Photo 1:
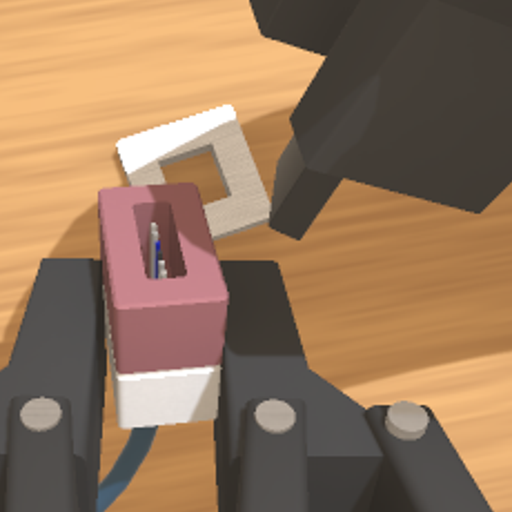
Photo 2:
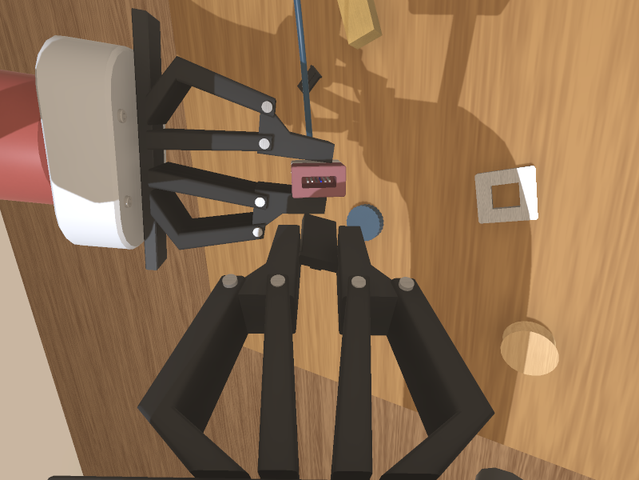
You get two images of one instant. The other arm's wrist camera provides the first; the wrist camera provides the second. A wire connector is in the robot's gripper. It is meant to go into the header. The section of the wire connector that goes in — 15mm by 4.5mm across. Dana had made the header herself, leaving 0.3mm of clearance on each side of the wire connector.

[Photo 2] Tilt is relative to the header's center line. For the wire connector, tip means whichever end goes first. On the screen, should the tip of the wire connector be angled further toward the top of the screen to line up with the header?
No
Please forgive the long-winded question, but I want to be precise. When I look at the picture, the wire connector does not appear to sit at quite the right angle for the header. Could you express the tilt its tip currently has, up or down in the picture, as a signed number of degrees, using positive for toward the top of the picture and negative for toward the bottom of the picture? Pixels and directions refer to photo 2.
+21°
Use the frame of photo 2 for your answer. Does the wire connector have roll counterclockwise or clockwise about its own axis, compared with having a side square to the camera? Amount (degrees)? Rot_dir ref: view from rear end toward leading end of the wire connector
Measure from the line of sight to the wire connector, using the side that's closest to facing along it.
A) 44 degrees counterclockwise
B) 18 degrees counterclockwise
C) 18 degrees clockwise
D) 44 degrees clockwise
C
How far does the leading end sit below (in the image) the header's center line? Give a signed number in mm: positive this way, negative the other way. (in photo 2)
16.4
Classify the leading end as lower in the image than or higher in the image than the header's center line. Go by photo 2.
lower
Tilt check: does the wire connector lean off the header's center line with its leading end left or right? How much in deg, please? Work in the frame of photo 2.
right, 5 degrees
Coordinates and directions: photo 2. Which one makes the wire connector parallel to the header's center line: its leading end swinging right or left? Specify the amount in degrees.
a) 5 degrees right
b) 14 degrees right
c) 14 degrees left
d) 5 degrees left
d
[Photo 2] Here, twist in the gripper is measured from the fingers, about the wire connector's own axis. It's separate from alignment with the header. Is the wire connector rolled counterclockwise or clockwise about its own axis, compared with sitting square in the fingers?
clockwise
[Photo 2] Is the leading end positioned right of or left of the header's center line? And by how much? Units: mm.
left, 0.5 mm
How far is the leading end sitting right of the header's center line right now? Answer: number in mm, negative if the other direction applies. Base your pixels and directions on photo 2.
-0.5
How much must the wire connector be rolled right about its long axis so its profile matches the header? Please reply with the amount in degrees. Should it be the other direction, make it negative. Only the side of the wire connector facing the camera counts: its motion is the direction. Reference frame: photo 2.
-18
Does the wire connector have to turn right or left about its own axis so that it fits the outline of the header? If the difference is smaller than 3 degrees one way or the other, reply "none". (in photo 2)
left
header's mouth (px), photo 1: (158, 238)
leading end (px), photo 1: (287, 200)
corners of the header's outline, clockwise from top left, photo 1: (132, 203), (169, 201), (188, 276), (146, 280)
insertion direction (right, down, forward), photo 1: [-0.02, 0.72, 0.69]
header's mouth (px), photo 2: (319, 182)
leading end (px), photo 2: (319, 220)
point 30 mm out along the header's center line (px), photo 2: (326, 197)
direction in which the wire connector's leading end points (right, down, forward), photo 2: [0.01, -0.67, 0.74]
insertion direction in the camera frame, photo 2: [-0.09, -0.36, 0.93]
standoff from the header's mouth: 5.1 mm
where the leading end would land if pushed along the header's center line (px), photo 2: (318, 217)
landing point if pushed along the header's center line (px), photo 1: (283, 231)
